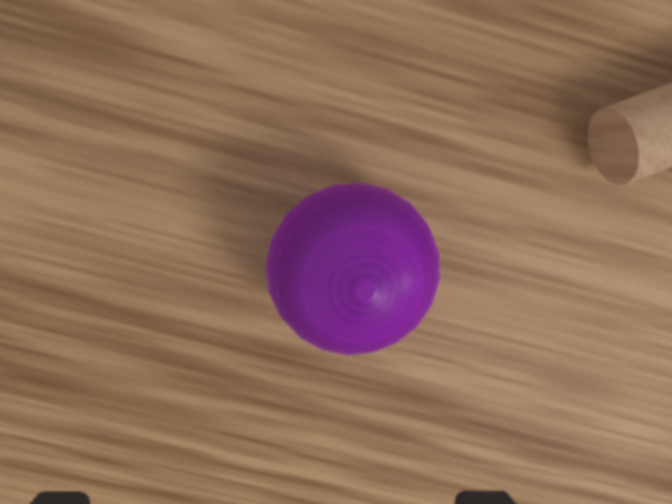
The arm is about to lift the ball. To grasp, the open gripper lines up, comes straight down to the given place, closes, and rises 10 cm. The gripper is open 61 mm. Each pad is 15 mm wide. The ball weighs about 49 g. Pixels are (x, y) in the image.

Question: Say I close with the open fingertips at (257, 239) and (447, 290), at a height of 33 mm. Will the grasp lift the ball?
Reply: Yes.
